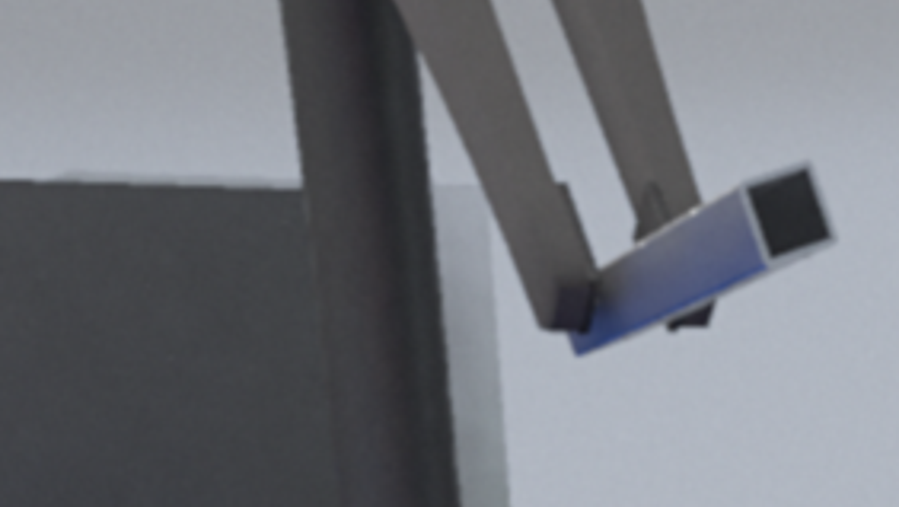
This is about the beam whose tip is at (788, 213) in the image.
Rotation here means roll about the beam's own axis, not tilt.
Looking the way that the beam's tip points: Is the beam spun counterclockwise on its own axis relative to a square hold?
No

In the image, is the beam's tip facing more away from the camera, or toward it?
Toward
